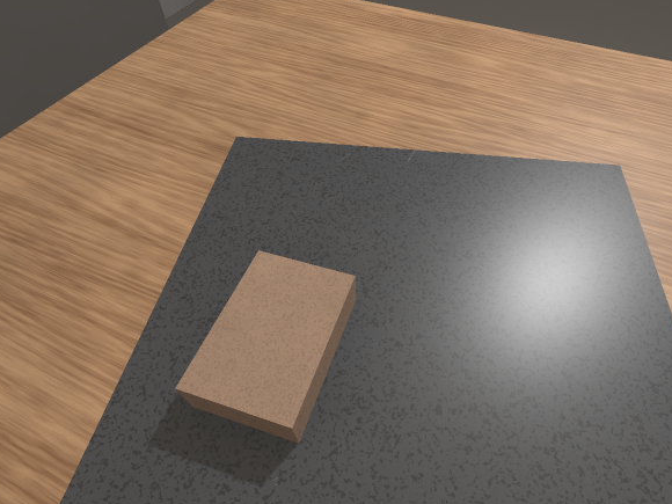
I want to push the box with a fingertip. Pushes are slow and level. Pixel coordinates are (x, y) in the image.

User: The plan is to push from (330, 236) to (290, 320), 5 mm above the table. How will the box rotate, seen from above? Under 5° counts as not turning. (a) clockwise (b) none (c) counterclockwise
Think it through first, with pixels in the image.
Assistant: In the image, it goes mostly down.
The center of mass is at (276, 338). Projected to the push's height, it's at (279, 344).
The push's line passes through the center of mass.
Pushing down, through the center of mass, slides it with almost no turn.
Answer: b
